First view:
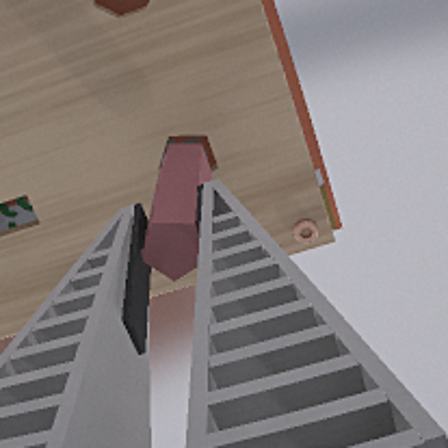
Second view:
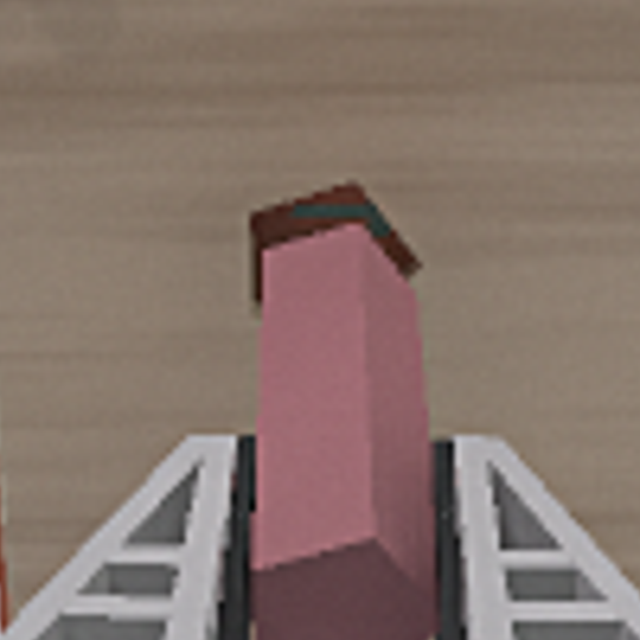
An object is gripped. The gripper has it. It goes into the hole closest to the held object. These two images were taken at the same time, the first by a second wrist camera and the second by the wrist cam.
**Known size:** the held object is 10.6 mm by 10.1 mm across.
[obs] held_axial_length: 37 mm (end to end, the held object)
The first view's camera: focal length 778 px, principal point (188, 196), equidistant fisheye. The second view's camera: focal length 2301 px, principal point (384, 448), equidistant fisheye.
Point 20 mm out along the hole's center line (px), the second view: (321, 392)
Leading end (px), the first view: (185, 165)
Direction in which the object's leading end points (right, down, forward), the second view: [-0.03, -0.52, 0.85]
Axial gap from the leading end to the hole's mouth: 3.7 mm
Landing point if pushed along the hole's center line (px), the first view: (185, 157)
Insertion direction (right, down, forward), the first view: [0.00, -0.45, 0.89]
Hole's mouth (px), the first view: (188, 159)
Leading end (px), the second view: (332, 294)
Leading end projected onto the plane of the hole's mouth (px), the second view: (333, 272)
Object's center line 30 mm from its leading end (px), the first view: (176, 230)

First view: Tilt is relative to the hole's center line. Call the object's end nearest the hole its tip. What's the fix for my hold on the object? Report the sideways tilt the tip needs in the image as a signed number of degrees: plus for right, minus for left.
-3°
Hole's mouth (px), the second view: (326, 265)
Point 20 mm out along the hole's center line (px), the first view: (188, 204)
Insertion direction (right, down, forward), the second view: [-0.01, -0.45, 0.89]

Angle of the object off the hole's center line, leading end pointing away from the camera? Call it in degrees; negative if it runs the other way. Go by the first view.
4

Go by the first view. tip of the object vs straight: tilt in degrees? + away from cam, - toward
+4°
